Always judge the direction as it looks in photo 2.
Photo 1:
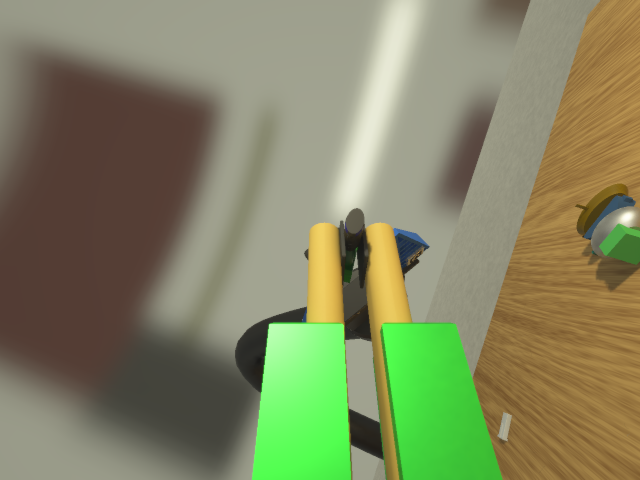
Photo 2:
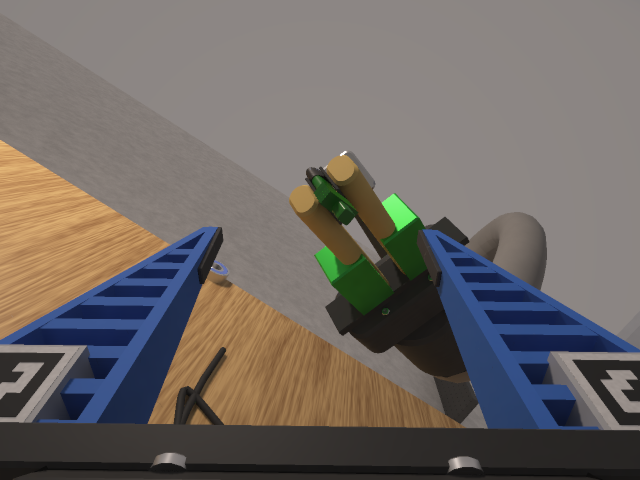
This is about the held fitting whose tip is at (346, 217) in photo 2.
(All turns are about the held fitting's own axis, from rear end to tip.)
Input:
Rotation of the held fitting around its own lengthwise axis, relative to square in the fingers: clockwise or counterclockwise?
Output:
counterclockwise

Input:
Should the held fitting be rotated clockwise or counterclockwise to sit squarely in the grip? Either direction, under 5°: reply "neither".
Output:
clockwise

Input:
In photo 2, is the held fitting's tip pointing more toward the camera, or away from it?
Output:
toward
